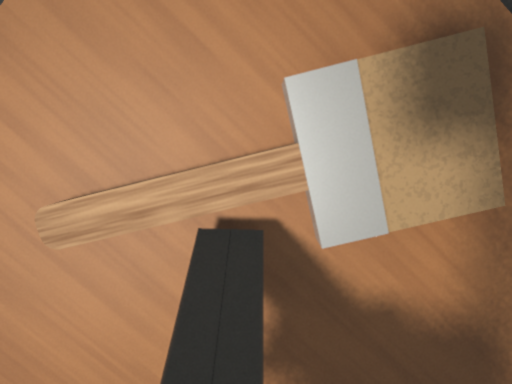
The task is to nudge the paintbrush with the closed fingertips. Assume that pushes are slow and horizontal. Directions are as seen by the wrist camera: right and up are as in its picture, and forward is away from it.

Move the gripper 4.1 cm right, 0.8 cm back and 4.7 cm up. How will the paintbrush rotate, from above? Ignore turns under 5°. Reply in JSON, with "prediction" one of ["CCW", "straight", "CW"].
{"prediction": "CW"}

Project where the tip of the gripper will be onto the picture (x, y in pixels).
(339, 118)
